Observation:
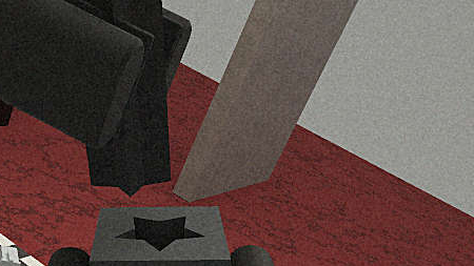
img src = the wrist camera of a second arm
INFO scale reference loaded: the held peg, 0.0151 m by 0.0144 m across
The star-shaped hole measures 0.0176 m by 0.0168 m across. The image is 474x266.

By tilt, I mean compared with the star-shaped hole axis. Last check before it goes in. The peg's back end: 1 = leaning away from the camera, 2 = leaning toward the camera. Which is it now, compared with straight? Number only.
2
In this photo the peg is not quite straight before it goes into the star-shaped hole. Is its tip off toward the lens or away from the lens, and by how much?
Away from the lens, 9°
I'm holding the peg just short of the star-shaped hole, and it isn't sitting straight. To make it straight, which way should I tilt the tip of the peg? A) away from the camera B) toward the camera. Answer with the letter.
B
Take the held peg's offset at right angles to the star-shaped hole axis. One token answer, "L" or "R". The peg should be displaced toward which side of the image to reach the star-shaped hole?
R
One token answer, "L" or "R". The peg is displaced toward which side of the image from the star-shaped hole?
L
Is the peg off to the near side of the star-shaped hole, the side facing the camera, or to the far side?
far
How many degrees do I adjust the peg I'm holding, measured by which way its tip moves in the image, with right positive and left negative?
-3°
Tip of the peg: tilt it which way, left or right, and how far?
3° to the left
